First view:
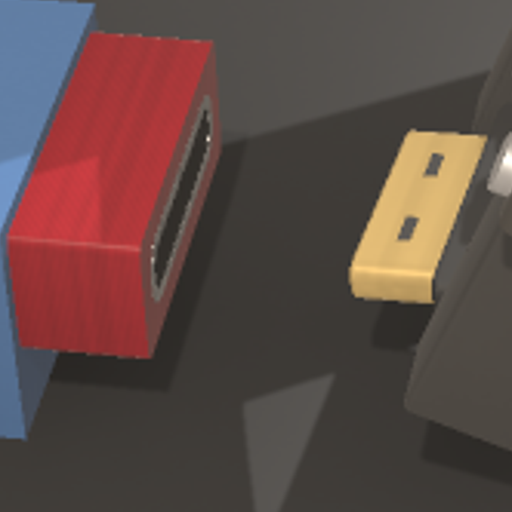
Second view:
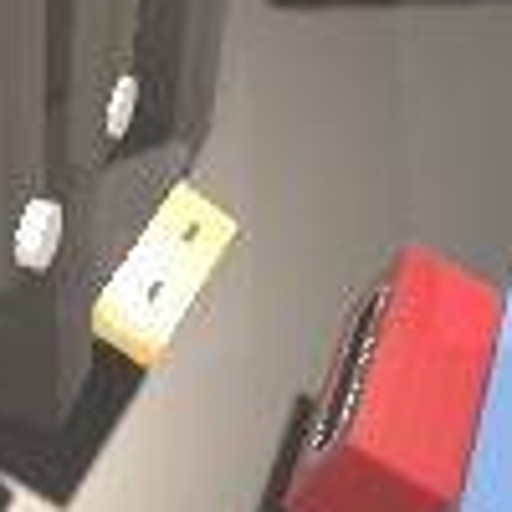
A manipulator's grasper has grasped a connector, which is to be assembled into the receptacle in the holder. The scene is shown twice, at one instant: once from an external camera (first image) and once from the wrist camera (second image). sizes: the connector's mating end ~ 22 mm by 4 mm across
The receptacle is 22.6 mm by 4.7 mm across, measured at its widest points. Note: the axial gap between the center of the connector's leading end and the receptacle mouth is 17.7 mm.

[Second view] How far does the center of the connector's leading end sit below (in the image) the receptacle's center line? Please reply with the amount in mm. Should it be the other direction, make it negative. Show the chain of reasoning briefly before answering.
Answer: Leading end at [193, 293], receptacle at [348, 370]
Gap along the axis ≈ 17.7 mm
Pushed straight in, it lands at [342, 380]
Its miss has a component of 10.8 px down in the image
Scale that way ≈ 9.84 px/mm
Offset = 10.8 / 9.84 = 1.1 mm
Answer: 1.1
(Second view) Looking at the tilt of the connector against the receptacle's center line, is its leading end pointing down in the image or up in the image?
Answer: down
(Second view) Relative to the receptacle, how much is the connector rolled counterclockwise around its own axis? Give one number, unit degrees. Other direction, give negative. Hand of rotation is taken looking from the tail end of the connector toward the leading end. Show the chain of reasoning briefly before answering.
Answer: Across its leading end, its midline runs from [150, 363] to [232, 230]
Matched to the receptacle, that would run from [152, 361] to [230, 232]
So it's rolled about 2° clockwise
Answer: -2
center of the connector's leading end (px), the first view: [381, 211]
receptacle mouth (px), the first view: [182, 196]
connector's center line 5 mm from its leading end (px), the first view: [436, 216]
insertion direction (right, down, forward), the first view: [-0.99, -0.09, 0.10]
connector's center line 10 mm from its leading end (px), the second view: [114, 235]
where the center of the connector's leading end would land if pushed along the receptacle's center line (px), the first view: [185, 194]
